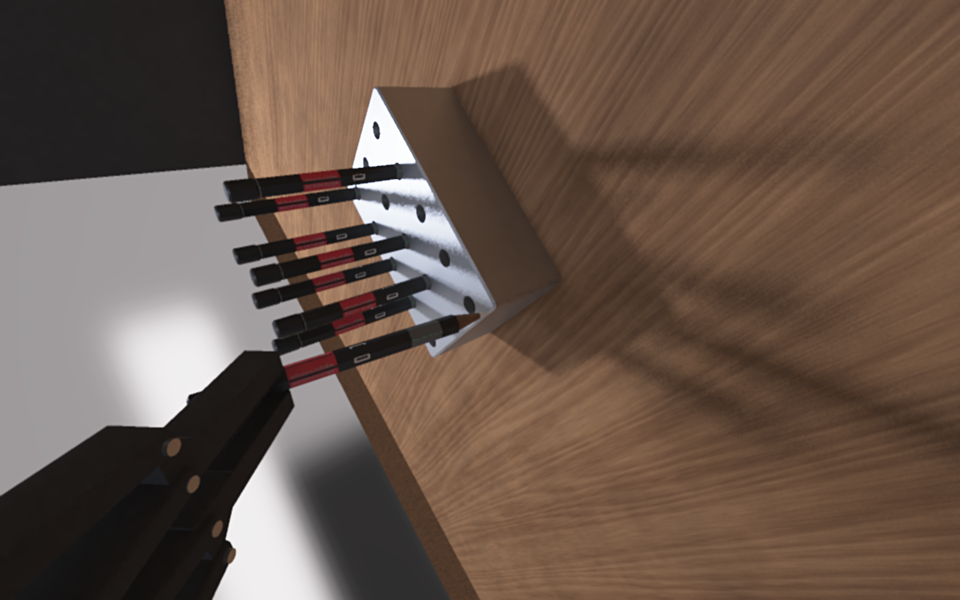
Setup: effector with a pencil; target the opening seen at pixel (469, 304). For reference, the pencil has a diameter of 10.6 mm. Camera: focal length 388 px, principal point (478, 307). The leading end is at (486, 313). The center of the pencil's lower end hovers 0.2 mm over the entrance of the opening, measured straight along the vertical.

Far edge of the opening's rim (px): (464, 307)
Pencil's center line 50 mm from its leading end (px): (402, 340)
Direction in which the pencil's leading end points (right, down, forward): [0.85, -0.26, 0.46]
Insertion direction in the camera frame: [0.77, -0.31, 0.56]
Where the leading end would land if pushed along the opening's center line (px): (487, 313)

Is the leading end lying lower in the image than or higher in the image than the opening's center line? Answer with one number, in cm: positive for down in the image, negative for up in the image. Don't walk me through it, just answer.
0.81

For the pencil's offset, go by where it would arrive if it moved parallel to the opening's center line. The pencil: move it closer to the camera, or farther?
Farther

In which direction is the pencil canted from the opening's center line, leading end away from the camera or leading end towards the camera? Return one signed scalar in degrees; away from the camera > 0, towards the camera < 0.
-7

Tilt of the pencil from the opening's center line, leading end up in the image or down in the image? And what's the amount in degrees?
Down, 4°

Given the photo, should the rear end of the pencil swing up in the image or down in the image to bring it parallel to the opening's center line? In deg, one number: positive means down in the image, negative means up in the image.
4
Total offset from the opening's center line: 1.60 cm
